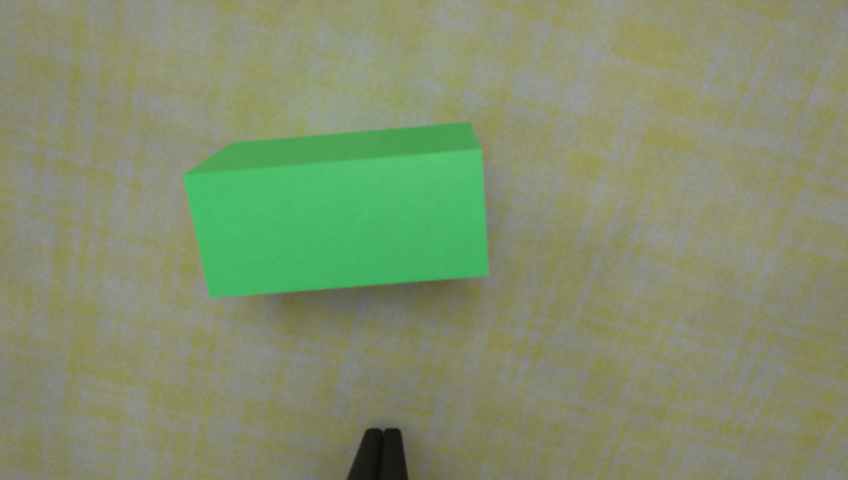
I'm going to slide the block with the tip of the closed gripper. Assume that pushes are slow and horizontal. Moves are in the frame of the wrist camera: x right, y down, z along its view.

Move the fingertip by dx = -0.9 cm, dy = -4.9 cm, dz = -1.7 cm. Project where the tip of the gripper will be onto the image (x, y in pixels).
(330, 203)

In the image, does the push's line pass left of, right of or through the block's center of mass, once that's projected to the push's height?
Left of it

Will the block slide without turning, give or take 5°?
No
